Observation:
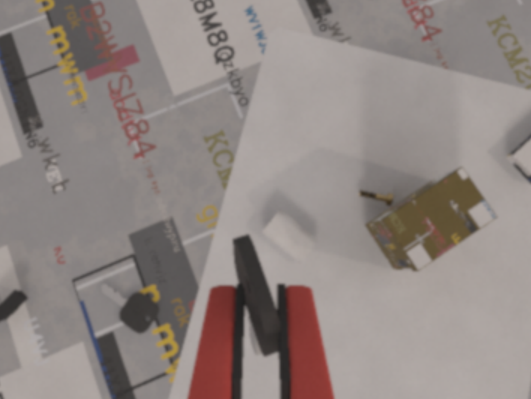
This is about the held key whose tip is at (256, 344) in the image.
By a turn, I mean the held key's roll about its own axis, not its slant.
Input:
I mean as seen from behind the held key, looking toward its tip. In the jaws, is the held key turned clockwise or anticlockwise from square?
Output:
anticlockwise

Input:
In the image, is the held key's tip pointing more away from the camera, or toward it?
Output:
away

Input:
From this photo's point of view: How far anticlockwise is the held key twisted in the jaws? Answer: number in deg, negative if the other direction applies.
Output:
+18

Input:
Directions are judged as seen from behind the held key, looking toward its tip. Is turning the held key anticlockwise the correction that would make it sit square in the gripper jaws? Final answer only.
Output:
no
